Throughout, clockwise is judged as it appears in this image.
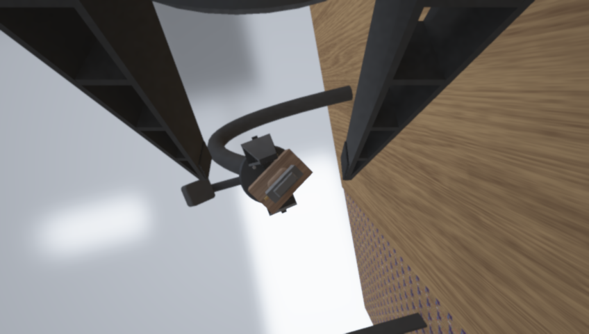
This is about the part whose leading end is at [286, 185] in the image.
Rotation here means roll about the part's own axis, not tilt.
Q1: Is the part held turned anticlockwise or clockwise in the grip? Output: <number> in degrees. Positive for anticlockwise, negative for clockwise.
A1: 24
